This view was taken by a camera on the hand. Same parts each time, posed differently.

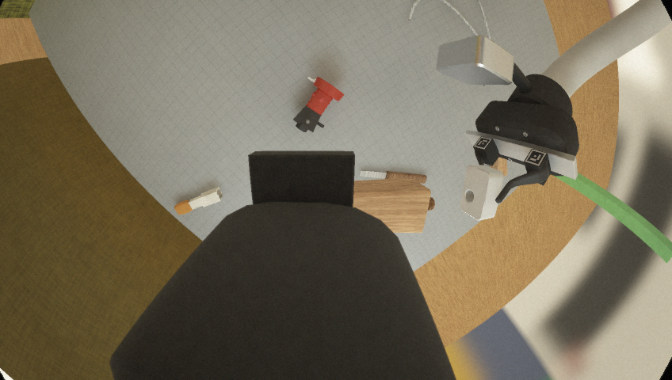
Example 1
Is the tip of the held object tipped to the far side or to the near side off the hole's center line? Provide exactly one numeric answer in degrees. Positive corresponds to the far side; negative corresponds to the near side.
-1

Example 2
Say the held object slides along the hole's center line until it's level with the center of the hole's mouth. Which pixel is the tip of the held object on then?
(472, 198)

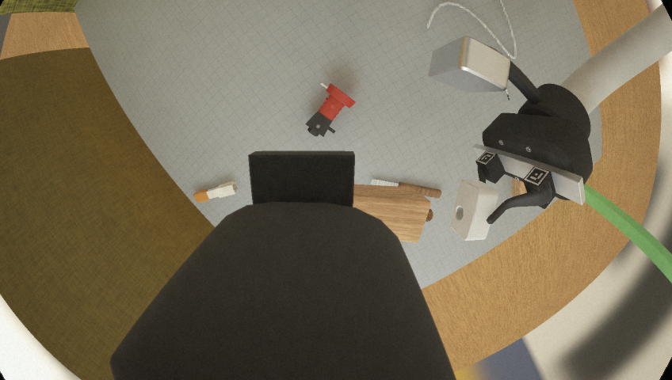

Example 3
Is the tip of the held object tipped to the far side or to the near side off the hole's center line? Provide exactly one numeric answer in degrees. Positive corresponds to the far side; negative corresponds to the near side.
9

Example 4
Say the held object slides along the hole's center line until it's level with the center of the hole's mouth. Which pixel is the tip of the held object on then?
(458, 215)

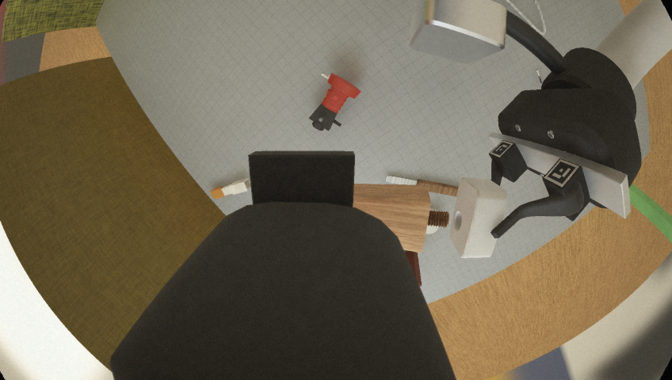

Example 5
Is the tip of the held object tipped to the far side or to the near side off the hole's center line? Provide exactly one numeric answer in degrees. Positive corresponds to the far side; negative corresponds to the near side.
-8

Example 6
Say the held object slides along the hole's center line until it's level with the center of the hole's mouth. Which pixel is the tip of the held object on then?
(458, 220)
